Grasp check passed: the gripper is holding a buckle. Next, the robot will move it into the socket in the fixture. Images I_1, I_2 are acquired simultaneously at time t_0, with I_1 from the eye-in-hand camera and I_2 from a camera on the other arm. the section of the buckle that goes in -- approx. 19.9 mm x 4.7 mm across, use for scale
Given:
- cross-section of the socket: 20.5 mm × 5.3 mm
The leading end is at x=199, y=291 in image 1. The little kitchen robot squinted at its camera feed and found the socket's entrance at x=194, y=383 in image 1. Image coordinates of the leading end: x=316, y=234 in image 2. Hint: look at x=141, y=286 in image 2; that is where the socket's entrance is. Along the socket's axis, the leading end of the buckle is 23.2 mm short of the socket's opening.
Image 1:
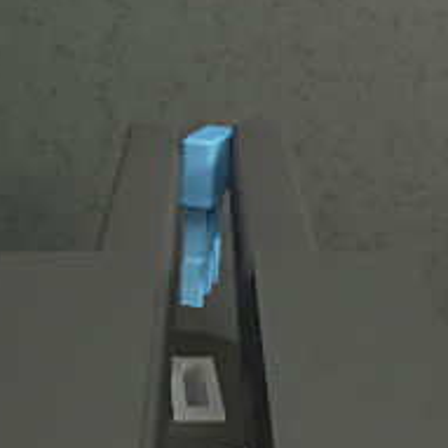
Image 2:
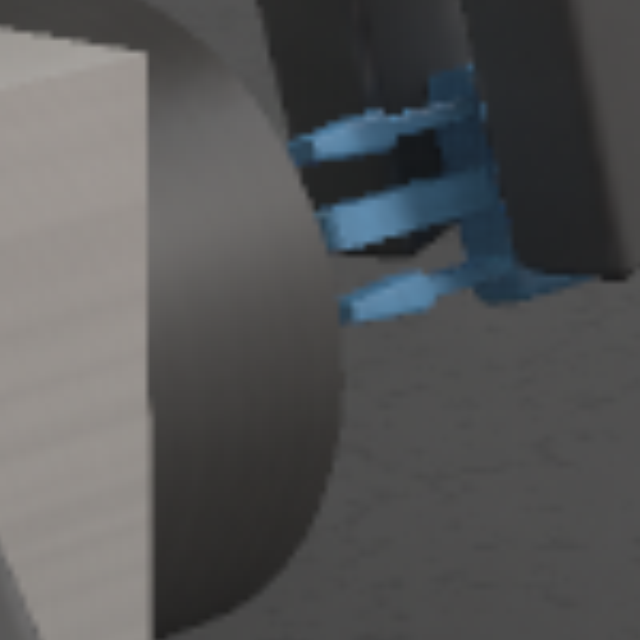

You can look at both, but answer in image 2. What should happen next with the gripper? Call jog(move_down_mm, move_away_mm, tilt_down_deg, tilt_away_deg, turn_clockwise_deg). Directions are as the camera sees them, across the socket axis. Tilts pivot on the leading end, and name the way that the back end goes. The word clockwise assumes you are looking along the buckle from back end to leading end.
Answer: jog(0.0, -0.1, 0, 0, -19)

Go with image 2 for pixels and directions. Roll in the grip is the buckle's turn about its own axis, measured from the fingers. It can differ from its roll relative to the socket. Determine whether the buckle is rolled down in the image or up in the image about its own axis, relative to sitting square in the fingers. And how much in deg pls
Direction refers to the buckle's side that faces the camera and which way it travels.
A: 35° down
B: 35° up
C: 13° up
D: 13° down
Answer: C
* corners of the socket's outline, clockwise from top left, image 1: x=180, y=362, x=201, y=362, x=209, y=406, x=186, y=406
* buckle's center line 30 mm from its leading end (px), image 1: x=207, y=166
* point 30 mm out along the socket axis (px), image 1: x=201, y=263
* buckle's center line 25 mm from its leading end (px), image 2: x=490, y=183
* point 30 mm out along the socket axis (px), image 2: x=365, y=220
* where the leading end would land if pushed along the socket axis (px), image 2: x=140, y=286
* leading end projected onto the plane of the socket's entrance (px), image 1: x=194, y=383
